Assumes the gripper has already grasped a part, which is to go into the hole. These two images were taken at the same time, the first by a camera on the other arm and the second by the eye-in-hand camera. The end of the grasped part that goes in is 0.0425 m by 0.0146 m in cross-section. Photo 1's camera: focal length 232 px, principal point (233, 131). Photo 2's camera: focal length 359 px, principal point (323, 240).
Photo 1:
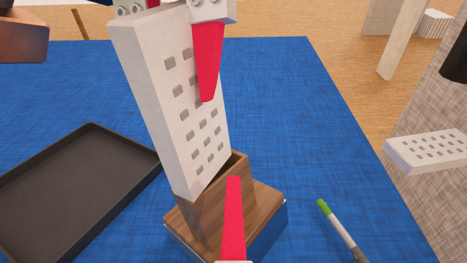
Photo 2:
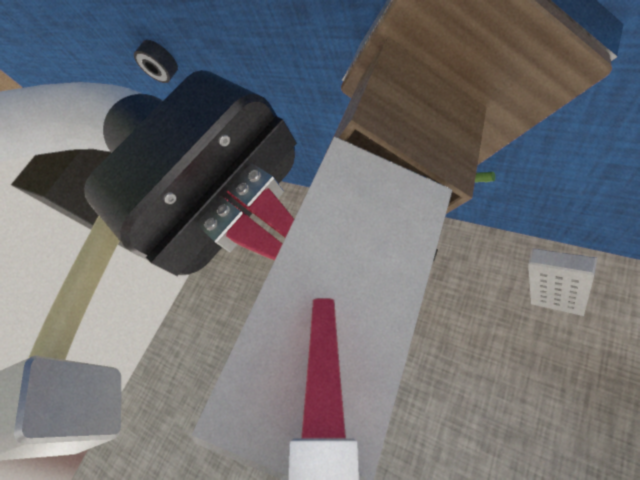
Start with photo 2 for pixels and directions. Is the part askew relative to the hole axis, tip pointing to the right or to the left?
Right
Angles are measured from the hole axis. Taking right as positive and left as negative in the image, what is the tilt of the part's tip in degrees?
2.0°
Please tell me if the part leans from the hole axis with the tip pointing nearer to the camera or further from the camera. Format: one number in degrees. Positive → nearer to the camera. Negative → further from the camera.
5.1
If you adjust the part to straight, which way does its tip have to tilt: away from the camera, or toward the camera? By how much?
Away from the camera, 5.1 degrees
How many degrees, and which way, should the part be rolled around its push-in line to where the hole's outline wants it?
11.8° clockwise.
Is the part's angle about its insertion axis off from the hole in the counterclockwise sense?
Yes.
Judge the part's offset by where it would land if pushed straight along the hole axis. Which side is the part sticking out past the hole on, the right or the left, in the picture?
left
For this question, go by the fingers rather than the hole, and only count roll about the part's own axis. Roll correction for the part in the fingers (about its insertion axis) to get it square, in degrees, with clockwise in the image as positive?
-13.5°
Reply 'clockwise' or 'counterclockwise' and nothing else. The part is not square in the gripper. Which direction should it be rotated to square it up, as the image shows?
counterclockwise
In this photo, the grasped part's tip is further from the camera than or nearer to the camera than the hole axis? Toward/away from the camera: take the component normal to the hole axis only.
Nearer
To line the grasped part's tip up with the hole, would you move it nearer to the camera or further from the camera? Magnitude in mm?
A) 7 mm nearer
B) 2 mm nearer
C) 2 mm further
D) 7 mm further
C
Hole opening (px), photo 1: (211, 171)
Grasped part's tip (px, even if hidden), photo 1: (205, 174)
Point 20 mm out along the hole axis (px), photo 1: (203, 147)
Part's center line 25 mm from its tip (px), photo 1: (197, 143)
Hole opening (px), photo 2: (395, 177)
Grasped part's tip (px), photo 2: (386, 172)
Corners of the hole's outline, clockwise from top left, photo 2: (354, 130), (460, 197), (430, 216), (333, 157)
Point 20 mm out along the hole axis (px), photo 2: (382, 221)
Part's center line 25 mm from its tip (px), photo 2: (364, 232)
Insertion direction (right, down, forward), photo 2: [0.32, -0.81, 0.49]
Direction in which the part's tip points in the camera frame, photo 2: [0.36, -0.84, 0.41]
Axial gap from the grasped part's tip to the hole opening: 1 mm
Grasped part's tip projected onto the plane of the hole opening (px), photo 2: (387, 170)
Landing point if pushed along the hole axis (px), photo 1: (205, 175)
